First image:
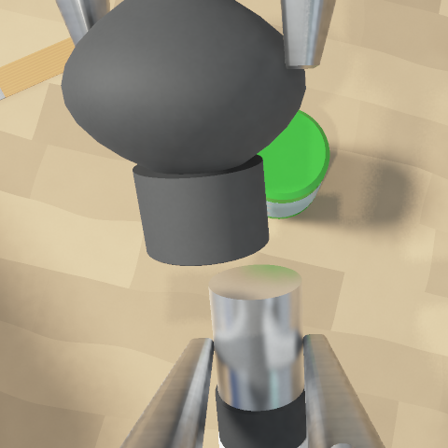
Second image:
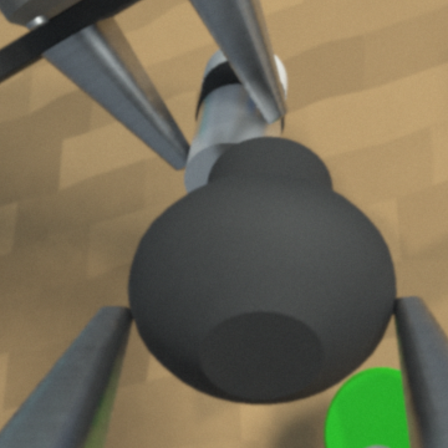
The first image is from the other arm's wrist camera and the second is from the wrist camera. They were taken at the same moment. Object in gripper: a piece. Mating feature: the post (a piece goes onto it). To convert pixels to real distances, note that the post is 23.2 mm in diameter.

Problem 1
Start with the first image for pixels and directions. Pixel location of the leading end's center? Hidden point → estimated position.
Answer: (209,243)
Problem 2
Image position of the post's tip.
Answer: (255,280)
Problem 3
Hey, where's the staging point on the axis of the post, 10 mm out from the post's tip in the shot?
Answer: (253,242)
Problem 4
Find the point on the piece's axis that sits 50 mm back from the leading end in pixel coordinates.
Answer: (180,19)
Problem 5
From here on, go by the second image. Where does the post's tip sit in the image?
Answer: (231,182)
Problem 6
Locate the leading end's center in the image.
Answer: (270,190)
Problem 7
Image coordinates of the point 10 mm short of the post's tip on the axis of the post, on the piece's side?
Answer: (228,206)
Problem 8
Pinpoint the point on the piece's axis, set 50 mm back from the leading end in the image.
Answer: (263,342)
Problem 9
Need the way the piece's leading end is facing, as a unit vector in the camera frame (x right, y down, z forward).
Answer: [-0.09, -0.55, 0.83]
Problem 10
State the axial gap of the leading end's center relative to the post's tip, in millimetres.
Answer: 9.7 mm
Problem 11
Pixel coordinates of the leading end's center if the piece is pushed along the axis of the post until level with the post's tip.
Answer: (271,167)
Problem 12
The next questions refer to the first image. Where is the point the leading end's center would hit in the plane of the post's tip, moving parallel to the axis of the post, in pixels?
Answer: (212,280)
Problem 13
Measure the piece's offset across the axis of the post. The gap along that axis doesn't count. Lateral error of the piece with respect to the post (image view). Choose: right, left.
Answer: Left
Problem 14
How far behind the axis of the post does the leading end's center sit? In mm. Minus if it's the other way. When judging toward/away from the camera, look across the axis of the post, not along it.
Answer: 2.7
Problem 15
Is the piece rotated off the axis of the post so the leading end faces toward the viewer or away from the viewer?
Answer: away
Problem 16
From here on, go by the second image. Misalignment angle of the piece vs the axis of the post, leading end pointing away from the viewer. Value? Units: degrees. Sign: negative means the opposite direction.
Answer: 3
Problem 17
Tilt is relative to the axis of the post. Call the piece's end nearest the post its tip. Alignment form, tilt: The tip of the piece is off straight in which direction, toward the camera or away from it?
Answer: The tip is off straight by 3° away from the camera.
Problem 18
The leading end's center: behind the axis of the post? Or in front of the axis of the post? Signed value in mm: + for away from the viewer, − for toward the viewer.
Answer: -5.6
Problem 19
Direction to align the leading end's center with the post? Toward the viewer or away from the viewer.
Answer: away
